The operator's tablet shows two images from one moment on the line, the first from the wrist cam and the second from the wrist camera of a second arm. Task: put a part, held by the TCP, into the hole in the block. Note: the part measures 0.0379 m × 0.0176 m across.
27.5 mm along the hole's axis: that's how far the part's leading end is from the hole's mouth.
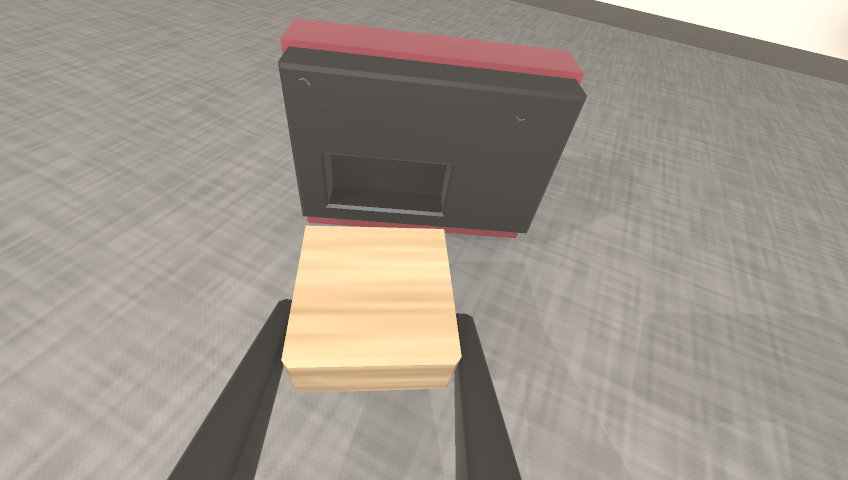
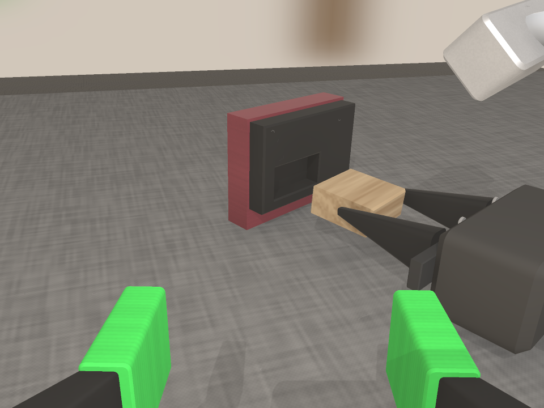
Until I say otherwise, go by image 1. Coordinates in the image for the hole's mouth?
(387, 187)

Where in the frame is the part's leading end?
(376, 244)

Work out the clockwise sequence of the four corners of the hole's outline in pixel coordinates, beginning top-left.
(323, 155), (451, 166), (442, 214), (328, 205)

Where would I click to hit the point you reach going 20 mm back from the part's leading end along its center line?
(374, 303)

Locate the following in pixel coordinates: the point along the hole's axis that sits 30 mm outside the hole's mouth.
(380, 251)

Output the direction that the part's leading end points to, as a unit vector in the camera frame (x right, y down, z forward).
[-0.07, -0.76, 0.64]

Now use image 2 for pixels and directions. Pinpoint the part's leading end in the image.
(329, 189)

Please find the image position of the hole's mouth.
(298, 175)

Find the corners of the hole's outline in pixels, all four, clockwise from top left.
(275, 168), (320, 153), (318, 183), (274, 200)

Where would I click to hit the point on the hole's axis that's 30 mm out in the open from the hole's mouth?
(334, 190)

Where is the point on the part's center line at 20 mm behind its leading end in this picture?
(357, 200)

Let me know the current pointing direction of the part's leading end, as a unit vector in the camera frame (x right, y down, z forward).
[-0.75, -0.35, 0.56]

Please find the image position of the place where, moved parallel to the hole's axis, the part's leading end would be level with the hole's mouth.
(296, 176)

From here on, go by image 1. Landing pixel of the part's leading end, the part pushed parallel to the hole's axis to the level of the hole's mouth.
(382, 186)

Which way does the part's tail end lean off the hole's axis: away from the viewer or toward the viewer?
away

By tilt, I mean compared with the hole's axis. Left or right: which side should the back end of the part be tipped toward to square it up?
Left

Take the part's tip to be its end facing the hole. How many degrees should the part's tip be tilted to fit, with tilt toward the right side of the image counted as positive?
4°
